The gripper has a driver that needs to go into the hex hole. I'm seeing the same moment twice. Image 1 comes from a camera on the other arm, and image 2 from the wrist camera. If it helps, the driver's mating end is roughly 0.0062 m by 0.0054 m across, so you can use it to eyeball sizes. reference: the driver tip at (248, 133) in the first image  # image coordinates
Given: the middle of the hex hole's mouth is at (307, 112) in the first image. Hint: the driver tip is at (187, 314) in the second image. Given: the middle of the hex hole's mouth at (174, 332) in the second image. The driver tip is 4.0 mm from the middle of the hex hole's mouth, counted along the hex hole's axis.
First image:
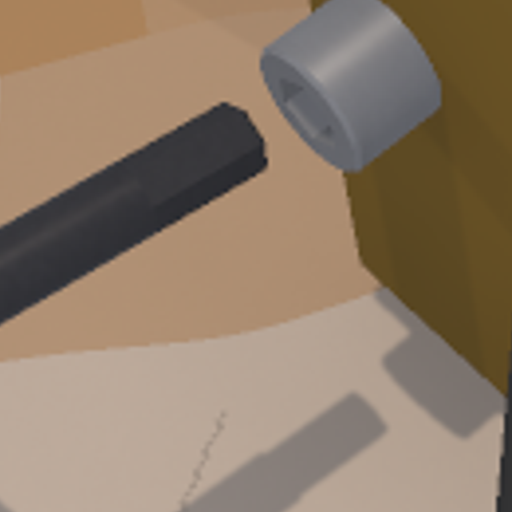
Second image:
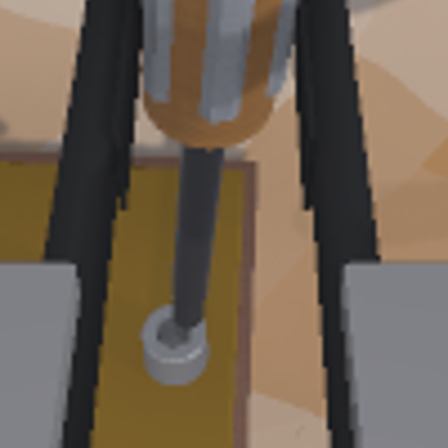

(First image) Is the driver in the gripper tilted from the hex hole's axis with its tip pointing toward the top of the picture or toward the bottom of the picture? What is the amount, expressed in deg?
down, 7°

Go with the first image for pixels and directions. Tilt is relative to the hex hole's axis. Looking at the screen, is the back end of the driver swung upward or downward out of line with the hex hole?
upward

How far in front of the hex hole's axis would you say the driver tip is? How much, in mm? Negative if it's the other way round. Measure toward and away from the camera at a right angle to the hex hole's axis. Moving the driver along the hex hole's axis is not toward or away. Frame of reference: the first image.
-2.2

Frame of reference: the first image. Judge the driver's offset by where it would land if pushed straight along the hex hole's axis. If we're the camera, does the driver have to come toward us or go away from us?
toward us
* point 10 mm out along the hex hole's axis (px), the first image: (203, 191)
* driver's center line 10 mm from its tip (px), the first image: (135, 198)
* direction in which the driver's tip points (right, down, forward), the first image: [0.74, -0.46, 0.48]
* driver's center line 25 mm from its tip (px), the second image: (194, 244)
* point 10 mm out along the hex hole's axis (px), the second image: (172, 301)
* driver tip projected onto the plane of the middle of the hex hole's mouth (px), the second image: (187, 326)
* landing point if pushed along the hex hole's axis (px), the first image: (288, 103)
